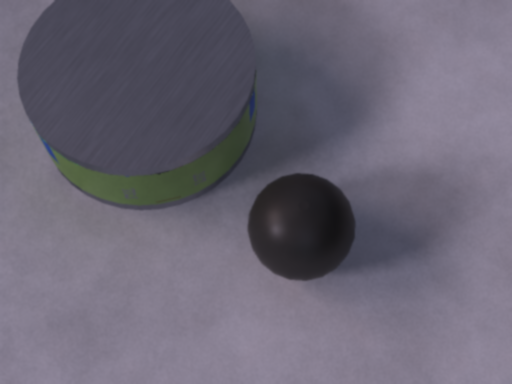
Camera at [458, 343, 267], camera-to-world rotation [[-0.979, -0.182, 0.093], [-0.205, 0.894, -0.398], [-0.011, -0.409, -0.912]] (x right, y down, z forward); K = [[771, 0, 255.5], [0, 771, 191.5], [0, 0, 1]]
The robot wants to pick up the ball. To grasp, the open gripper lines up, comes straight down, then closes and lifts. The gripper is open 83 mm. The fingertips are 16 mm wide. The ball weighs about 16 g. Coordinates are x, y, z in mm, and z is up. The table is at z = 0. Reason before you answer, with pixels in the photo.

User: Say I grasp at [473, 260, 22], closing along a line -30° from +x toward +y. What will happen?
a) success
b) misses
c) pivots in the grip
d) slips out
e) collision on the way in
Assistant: Open fingertips: [181, 184] and [367, 341]
Their height above the table: 22 mm
Way in: a finger hits the can at [175, 161].
Answer: e
